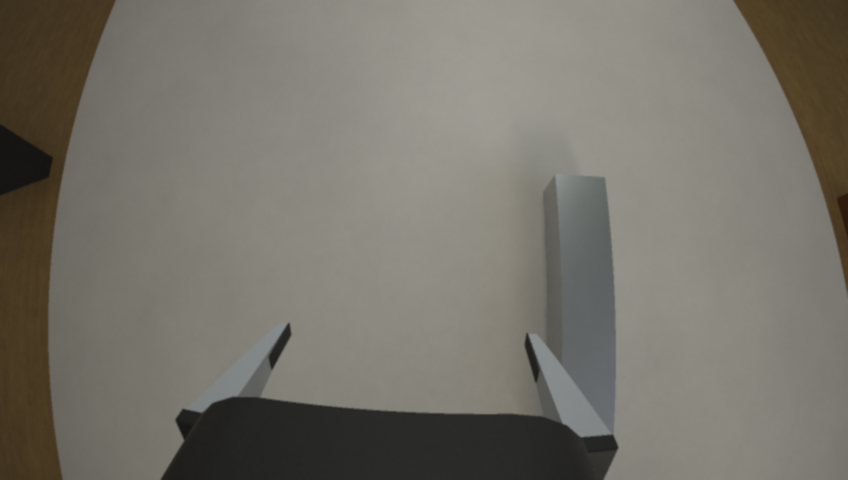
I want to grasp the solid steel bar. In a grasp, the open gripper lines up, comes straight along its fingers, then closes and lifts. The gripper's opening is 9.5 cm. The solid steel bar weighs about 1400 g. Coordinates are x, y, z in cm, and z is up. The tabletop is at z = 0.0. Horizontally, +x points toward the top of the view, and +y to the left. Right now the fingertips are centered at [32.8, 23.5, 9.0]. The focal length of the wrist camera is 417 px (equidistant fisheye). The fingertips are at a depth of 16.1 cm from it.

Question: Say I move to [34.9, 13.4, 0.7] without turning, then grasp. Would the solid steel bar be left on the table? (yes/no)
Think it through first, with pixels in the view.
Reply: Open fingertips: [502, 301] and [642, 301]
Their height above the table: 0.7 cm
Way in: clear.
The fingers overlap it by 3.1 cm from their tips.
Width at the pads: 3.2 cm
Once gripped, the pads press on it head-on.
Weight: about 1400 g
Center of mass: [580, 320]
The pads can hold that.
Answer: no
